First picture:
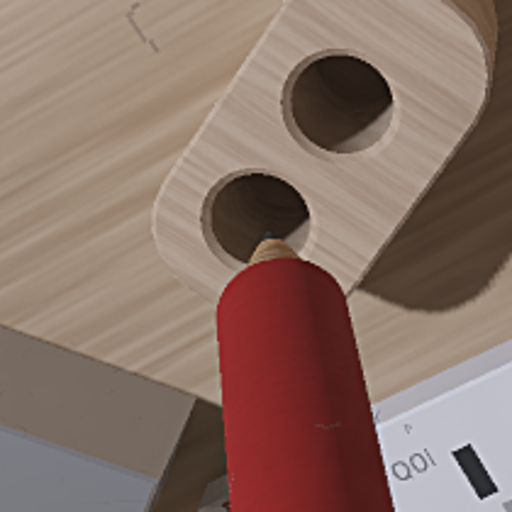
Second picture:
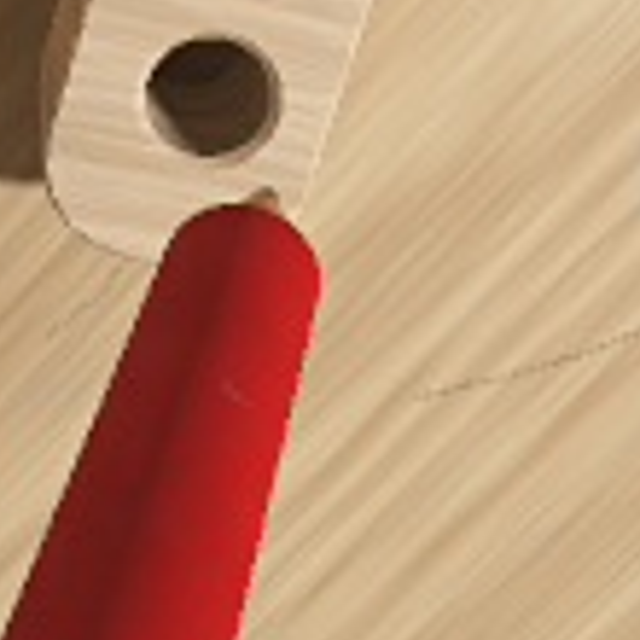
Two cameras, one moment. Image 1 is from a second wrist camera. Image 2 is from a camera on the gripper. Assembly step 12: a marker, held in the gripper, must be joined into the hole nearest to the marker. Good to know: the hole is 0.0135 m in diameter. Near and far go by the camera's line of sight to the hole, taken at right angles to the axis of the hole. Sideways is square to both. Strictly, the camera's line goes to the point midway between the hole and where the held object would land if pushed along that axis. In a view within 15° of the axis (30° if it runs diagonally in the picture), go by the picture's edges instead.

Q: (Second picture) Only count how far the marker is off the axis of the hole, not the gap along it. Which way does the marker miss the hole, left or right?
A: right
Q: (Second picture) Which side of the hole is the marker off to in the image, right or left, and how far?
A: Right, 3.1 mm
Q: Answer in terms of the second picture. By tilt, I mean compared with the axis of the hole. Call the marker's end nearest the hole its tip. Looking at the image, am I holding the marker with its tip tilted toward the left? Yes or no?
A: No
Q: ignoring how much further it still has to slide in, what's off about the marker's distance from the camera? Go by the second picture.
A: it's too close
